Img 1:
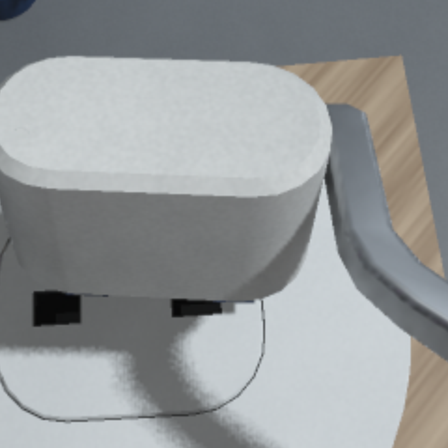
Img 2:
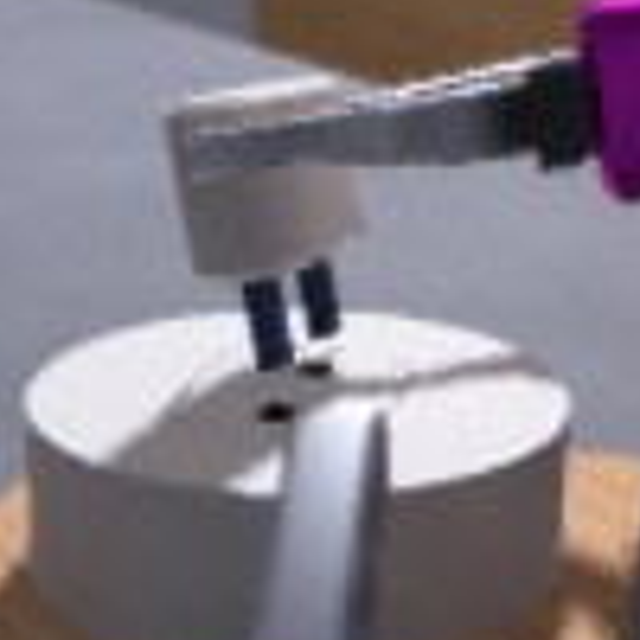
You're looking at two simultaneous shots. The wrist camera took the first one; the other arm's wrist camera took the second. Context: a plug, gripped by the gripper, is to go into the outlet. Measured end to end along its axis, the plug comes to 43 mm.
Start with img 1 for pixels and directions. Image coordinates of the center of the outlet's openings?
(125, 302)
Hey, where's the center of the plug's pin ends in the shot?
(160, 288)
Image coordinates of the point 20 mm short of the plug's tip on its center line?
(158, 219)
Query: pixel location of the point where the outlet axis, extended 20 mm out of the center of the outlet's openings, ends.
(105, 270)
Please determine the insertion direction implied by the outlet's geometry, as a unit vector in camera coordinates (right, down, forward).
[0.12, 0.45, 0.89]
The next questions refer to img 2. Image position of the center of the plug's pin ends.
(302, 351)
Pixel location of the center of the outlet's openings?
(296, 389)
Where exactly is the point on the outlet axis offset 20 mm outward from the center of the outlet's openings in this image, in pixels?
(298, 271)
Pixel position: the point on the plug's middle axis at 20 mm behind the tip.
(279, 232)
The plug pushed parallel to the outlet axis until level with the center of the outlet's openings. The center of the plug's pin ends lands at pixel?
(302, 377)
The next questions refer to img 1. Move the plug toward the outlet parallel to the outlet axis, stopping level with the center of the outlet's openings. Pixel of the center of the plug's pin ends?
(163, 295)
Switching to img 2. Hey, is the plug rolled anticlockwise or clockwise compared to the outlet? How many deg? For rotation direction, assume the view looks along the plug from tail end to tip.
5.1° clockwise
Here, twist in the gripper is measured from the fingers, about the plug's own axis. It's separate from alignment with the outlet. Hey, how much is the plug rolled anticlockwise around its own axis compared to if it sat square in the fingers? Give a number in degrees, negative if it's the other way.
-5.1
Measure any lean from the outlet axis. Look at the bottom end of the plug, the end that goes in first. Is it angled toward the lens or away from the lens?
toward
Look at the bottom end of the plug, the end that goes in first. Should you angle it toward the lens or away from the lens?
away
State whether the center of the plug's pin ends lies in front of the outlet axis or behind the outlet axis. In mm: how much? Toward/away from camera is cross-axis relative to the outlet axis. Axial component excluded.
6.0 mm behind
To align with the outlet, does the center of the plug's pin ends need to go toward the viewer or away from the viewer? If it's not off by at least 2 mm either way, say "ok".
toward
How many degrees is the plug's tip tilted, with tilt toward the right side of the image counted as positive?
11.4°
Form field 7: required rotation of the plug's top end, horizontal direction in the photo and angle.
Right, 11.4°
